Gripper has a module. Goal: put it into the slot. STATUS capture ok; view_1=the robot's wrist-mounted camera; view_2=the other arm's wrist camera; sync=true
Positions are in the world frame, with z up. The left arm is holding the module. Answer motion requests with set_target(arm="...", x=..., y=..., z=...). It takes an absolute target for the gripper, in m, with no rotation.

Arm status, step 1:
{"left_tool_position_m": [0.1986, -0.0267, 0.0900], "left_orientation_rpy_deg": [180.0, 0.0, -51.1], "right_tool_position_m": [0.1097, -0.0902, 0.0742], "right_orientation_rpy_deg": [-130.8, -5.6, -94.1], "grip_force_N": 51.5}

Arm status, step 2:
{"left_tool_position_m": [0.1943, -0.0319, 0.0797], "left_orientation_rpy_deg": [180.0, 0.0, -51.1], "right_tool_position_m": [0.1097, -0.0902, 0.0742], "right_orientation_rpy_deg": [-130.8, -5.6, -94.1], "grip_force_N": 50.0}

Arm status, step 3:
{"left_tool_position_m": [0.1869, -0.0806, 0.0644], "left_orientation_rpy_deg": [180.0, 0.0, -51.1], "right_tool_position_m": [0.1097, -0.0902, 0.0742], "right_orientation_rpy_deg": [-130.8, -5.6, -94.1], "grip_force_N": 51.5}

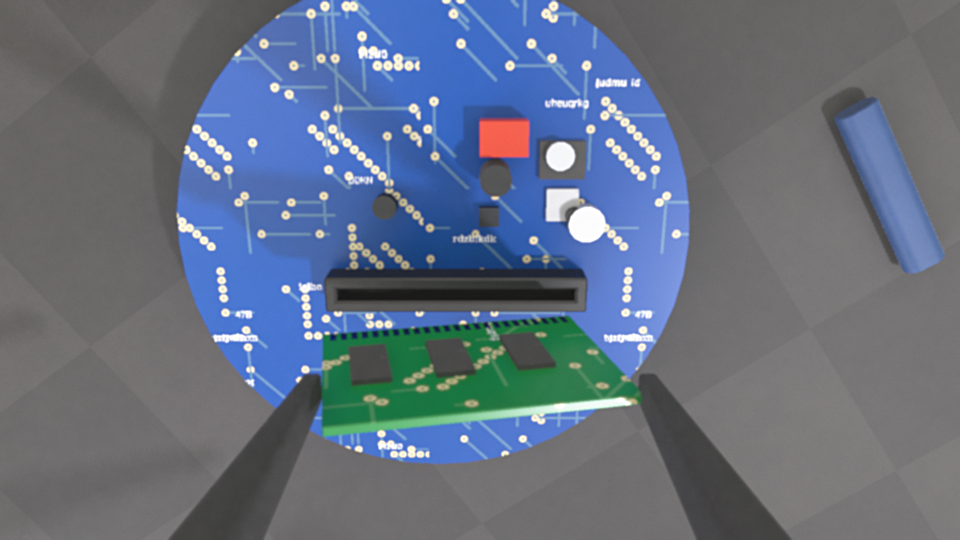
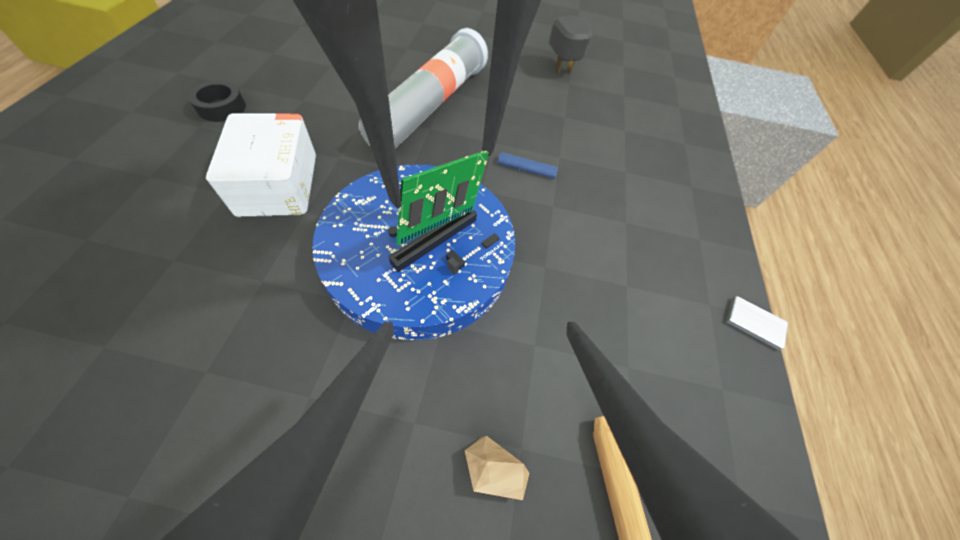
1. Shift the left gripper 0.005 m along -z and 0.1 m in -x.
set_target(arm="left", x=0.0869, y=-0.0806, z=0.0594)
